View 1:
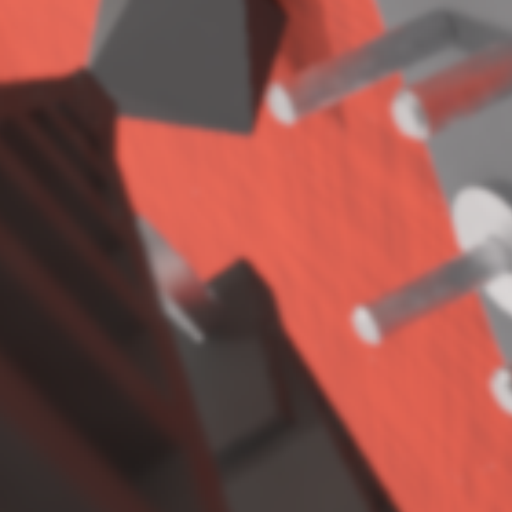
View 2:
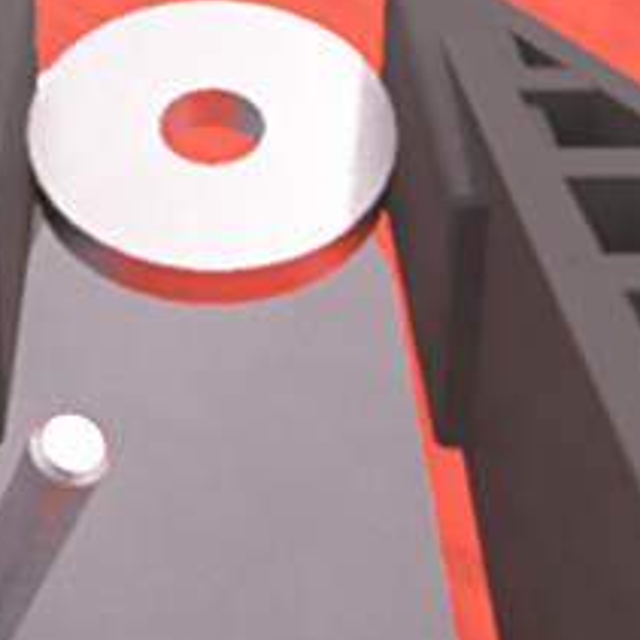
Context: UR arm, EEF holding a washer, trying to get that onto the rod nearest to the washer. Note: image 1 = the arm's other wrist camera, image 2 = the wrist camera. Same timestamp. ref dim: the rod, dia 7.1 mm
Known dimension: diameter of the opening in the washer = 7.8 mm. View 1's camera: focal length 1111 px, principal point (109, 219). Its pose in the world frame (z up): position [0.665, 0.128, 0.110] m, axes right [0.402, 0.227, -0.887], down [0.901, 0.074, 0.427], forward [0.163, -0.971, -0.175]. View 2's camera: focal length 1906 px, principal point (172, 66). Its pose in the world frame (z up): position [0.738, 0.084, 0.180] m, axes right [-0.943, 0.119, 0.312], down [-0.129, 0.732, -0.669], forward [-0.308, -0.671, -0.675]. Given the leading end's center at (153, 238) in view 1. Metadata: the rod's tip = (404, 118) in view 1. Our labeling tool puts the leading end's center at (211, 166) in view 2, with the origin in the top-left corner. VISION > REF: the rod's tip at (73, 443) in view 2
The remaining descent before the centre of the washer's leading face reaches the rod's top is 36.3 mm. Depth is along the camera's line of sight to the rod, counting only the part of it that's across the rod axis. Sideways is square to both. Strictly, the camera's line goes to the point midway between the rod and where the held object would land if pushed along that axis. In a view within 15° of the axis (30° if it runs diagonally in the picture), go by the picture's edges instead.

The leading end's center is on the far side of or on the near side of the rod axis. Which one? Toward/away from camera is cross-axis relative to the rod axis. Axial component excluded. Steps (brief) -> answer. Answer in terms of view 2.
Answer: View 2: leading end at (211, 166), rod at (73, 443)
View 1: leading end at (153, 238), rod at (404, 118)
Let g be the gap along the axis, d the offset away from view 2's camera, and s the offset to the right in view 2
s ≈ -0.3 mm
In view 2 it looks 22.1 mm out along the axis: 0.59 g + 0.81 d = 22.1
In view 1 it looks 33.1 mm out along the axis: 0.9 g + 0.33 d - 0.28 s = 33.1
Solving: g = 36.4 mm, d = 0.8 mm
Answer: Far side
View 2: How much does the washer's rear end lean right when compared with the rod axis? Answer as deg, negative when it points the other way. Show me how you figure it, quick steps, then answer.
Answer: Leading end at (211, 166)
10 mm back along its center line: (213, 68)
If it were straight, that would be at (258, 74)
The difference has a component of 42.7 px left
At about 14.43 px/mm, that's 42.7 / 14.43 = 3.0 mm
Its rear end leans asin(3.0 / 10) = 17° that way, so its leading end points right
Answer: -17
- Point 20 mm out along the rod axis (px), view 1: (270, 184)
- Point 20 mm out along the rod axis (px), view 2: (144, 306)
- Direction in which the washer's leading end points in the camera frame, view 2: [0.00, 0.71, 0.70]
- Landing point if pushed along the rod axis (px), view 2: (73, 434)
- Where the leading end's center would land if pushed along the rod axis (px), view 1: (401, 117)
